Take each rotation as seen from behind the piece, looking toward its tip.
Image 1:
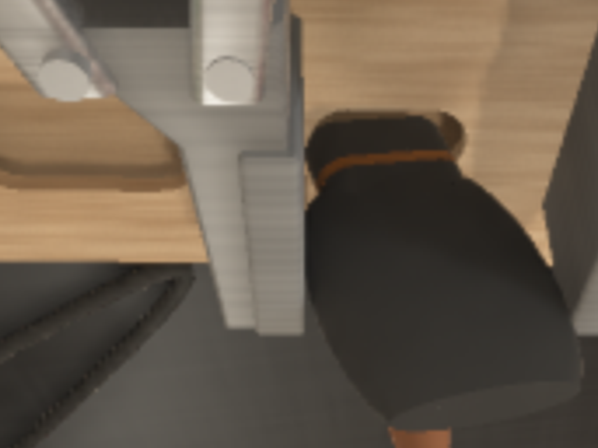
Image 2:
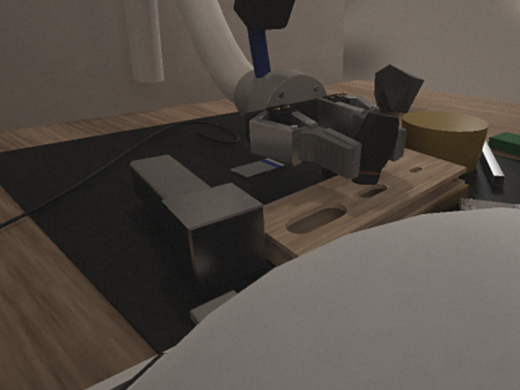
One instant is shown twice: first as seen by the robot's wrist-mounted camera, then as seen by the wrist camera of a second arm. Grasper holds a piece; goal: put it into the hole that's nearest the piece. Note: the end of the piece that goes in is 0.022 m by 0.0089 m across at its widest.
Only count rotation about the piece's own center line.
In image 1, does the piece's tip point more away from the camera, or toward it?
Away

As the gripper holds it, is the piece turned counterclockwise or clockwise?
Clockwise
